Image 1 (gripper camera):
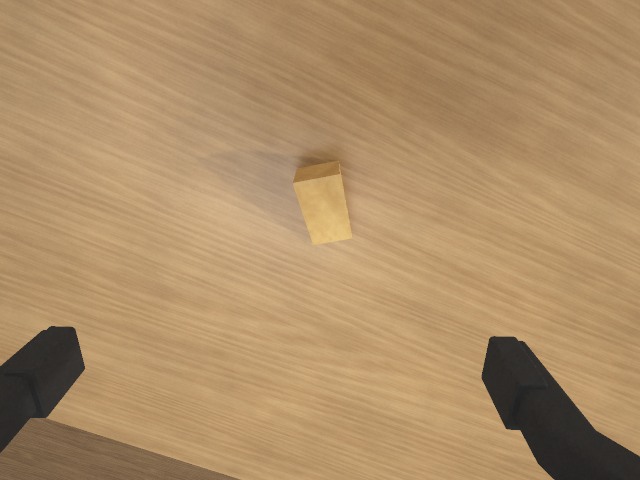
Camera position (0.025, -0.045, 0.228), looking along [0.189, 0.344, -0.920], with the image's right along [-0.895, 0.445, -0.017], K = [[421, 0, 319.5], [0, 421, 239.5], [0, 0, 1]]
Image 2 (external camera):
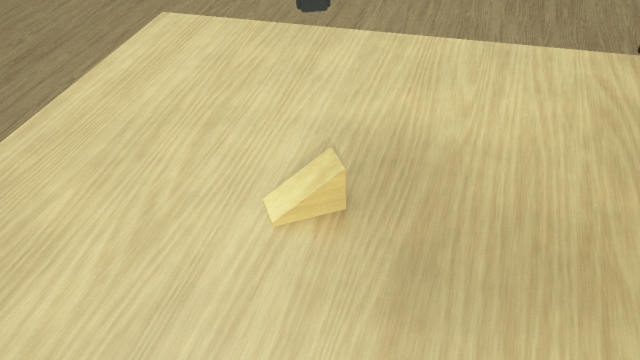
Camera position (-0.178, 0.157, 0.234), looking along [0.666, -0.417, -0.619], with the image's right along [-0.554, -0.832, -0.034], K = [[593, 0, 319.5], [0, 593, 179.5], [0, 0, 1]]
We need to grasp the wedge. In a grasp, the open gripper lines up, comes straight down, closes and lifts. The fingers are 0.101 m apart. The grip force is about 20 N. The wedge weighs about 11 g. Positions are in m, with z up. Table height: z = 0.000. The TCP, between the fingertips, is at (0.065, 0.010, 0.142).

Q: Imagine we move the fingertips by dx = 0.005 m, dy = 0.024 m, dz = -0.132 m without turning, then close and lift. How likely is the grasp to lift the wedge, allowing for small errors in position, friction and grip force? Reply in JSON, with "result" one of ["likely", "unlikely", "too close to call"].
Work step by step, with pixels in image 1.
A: Open fingertips: (228, 235) and (409, 239)
Their height above the table: 0.010 m
Way in: clear.
The fingers overlap it by 0.001 m from their tips.
They only catch its edge, so the first finger pushes it aside.
Answer: {"result": "unlikely"}
